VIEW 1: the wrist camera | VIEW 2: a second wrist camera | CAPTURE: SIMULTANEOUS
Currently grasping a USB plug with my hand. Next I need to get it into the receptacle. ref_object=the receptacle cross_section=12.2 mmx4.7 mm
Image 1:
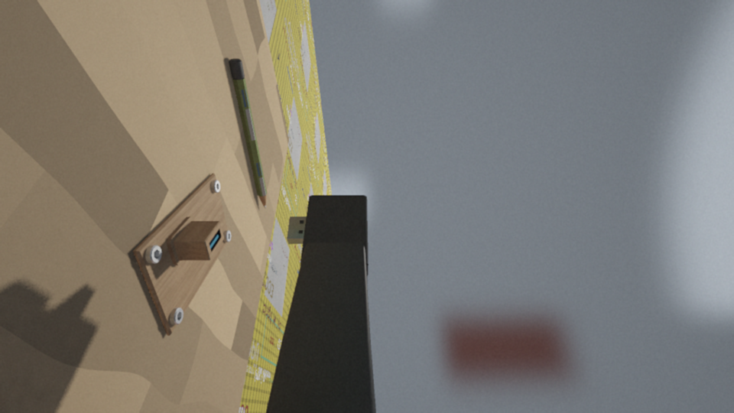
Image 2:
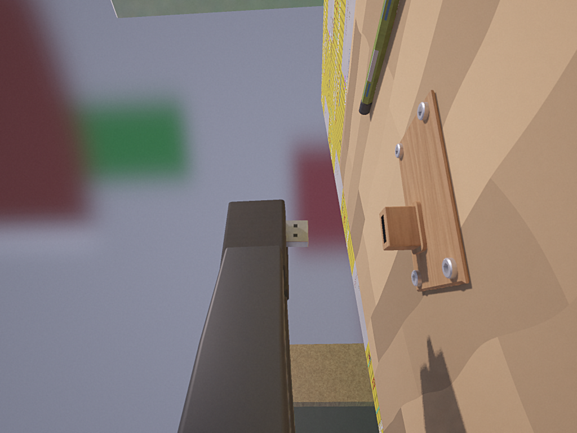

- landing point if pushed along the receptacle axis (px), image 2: [381, 231]
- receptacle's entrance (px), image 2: [383, 229]
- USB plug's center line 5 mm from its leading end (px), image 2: [297, 233]
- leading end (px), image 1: [288, 230]
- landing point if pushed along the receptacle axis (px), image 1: [213, 230]
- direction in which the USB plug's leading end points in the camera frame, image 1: [-1.00, 0.01, -0.05]

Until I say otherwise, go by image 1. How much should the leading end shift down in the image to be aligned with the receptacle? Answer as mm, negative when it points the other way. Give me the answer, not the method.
+4

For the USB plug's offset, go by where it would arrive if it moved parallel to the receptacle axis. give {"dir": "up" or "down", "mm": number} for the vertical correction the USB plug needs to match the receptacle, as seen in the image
{"dir": "down", "mm": 4}

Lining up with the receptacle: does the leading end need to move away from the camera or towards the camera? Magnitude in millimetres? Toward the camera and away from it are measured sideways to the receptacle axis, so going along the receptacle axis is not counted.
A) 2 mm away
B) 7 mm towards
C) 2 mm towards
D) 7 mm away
A

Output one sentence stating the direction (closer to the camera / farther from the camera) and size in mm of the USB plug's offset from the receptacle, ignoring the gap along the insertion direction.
The USB plug is 2 mm closer to the camera.
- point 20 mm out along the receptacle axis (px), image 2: [337, 230]
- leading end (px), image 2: [308, 233]
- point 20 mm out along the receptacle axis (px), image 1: [261, 239]
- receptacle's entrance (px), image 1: [215, 239]

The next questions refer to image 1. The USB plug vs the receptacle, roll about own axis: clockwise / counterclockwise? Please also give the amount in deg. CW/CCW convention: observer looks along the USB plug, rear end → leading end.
counterclockwise, 22.2°

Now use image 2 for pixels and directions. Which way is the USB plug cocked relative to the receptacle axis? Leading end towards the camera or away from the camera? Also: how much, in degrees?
towards, 0.1°

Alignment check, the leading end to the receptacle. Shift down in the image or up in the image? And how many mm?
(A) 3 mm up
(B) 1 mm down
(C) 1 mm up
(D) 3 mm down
C
